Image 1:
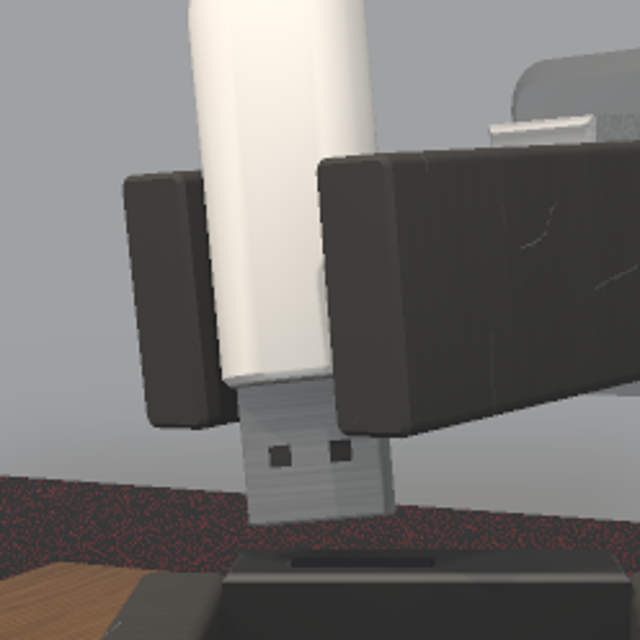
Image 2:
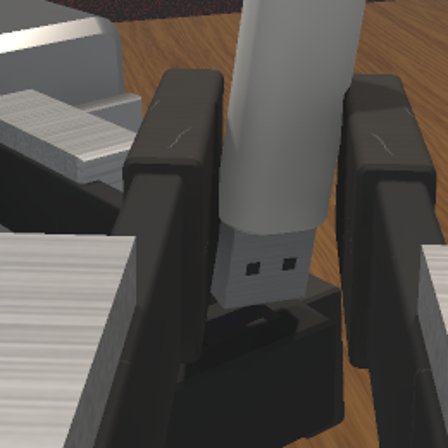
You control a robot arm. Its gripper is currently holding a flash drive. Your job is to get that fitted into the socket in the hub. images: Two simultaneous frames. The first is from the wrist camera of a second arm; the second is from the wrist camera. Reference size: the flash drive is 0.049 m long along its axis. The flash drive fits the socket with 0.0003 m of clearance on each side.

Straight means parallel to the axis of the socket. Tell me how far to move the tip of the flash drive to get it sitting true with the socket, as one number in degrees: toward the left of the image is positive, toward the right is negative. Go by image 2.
-8°
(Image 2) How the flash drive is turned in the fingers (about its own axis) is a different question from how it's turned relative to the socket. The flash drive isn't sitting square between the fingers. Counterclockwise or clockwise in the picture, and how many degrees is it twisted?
Counterclockwise, 28°
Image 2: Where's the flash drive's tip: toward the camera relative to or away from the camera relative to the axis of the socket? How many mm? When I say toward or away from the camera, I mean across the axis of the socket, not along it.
away, 1.2 mm
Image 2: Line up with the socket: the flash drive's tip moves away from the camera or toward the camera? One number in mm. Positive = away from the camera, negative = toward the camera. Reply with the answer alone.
-1.2
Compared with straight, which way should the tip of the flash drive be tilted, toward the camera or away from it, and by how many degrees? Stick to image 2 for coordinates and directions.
Toward the camera, 2°
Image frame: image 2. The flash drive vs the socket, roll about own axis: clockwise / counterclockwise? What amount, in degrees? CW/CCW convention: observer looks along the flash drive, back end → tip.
clockwise, 11°
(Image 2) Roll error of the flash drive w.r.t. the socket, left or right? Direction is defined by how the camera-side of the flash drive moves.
left
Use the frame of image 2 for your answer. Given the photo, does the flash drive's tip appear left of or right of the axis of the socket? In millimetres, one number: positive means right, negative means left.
3.3
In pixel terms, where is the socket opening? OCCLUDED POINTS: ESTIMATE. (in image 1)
(362, 562)
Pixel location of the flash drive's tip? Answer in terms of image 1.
(323, 520)
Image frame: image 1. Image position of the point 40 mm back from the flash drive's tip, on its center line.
(279, 44)
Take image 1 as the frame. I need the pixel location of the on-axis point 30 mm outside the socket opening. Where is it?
(359, 201)
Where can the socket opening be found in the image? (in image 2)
(232, 323)
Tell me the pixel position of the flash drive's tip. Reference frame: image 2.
(257, 295)
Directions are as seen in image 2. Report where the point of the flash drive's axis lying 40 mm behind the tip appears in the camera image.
(303, 7)
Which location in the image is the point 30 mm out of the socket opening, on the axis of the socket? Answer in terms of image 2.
(230, 109)
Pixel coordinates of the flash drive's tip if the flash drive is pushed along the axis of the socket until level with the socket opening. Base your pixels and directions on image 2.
(257, 318)
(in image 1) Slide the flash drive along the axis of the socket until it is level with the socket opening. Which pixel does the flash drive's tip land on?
(323, 560)
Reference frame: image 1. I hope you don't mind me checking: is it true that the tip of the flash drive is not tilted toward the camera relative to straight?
No
